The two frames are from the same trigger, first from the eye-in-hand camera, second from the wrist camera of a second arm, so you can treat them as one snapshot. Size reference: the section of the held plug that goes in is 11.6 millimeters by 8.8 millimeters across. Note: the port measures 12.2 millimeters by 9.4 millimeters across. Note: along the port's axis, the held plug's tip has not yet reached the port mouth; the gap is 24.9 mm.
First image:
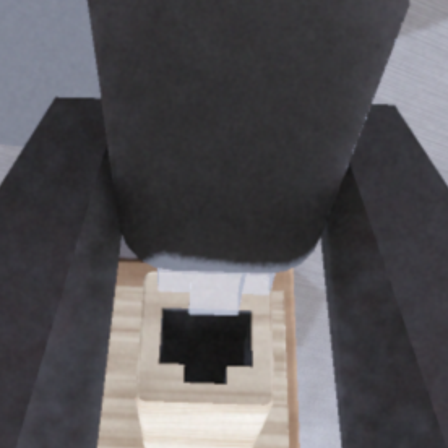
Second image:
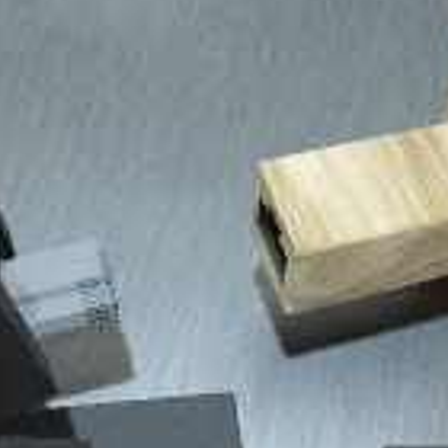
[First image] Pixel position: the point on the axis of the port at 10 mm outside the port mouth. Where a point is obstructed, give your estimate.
[209, 313]
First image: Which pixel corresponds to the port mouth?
[206, 336]
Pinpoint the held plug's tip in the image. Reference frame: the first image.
[214, 262]
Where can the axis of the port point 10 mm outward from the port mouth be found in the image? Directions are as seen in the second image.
[206, 255]
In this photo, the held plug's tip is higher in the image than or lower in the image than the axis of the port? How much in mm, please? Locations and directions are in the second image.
0.4 mm lower
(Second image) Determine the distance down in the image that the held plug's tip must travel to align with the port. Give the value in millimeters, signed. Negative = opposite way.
-0.4
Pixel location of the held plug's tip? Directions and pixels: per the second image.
[108, 282]
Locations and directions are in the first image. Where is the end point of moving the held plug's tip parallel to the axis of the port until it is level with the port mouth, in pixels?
[206, 330]
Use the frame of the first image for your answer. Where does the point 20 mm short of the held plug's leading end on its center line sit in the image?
[223, 180]
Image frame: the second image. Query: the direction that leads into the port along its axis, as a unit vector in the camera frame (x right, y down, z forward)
[0.95, -0.24, 0.19]
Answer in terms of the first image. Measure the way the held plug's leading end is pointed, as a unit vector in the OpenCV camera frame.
[-0.04, 0.60, 0.80]
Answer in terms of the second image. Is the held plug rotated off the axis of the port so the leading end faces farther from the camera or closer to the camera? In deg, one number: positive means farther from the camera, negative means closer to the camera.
0
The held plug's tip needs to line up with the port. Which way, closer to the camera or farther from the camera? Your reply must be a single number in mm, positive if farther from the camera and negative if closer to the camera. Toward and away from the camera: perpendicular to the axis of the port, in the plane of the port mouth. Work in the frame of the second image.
-0.7
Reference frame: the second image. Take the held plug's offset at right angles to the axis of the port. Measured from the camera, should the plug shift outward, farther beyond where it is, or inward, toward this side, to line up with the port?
Inward
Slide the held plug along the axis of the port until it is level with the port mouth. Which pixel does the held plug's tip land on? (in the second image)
[271, 243]
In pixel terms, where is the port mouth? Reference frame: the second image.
[271, 240]
